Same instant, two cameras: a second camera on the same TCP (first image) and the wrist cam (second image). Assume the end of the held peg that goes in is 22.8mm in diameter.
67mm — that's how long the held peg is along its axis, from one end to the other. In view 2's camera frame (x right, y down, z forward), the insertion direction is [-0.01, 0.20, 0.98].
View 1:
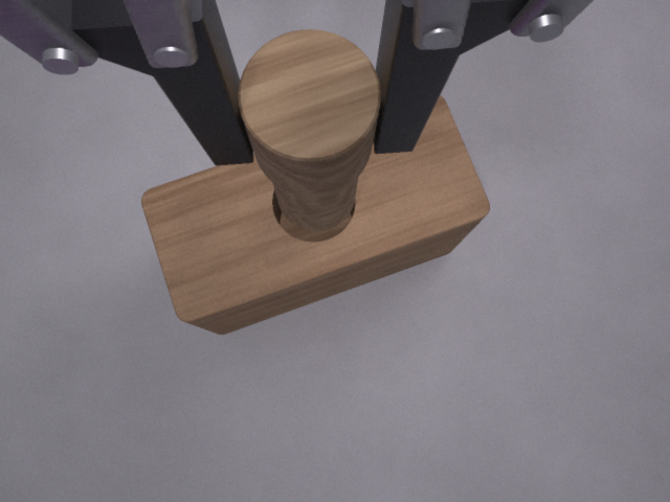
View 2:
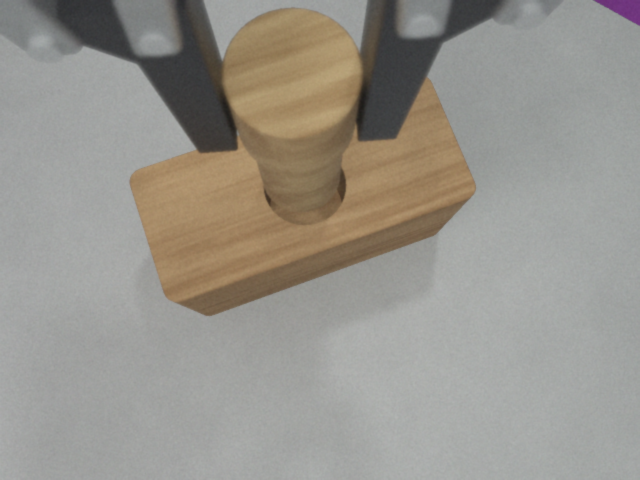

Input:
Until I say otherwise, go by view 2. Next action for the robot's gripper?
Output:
It's lined up and straight, so slide it straight in.
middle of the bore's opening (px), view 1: (313, 201)
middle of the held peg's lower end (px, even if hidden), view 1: (316, 195)
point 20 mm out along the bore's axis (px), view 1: (311, 181)
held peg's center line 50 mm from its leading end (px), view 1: (311, 128)
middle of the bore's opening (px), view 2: (304, 184)
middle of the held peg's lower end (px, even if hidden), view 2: (301, 176)
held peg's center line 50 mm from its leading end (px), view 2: (295, 106)
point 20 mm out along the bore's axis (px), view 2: (303, 164)
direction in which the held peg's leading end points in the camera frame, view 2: [0.00, 0.20, 0.98]
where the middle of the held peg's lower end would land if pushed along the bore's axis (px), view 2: (301, 184)
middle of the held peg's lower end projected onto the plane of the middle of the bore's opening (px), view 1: (317, 202)
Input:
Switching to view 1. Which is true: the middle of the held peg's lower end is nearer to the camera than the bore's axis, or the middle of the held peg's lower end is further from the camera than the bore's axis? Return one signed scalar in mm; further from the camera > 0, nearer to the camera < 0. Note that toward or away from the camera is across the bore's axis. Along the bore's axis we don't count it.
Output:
-0.4
